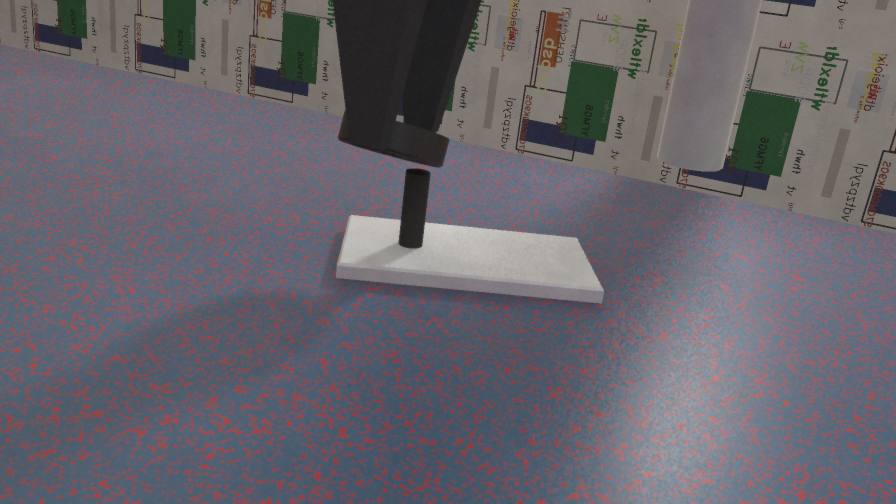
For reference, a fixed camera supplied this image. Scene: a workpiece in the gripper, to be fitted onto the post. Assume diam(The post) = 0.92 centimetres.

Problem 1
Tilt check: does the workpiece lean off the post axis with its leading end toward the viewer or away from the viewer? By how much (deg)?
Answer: toward, 17 deg

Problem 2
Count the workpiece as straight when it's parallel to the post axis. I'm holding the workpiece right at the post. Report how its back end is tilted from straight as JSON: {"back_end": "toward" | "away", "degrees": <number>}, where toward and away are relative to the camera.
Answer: {"back_end": "away", "degrees": 17}

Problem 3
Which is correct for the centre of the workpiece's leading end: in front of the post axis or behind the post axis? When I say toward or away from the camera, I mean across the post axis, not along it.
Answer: in front

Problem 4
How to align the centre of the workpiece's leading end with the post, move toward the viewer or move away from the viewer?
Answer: away

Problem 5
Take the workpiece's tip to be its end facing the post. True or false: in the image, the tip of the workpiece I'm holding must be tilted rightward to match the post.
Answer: True
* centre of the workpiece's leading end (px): [389, 154]
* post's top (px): [418, 171]
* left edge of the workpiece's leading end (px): [337, 139]
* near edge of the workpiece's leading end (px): [391, 152]
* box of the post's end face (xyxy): [405, 168, 430, 175]
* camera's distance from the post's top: 30.8 cm
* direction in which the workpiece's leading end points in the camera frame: [-0.26, 0.97, 0.05]
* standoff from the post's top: 7.2 mm
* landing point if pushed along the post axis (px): [388, 173]
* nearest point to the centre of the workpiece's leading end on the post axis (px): [420, 153]
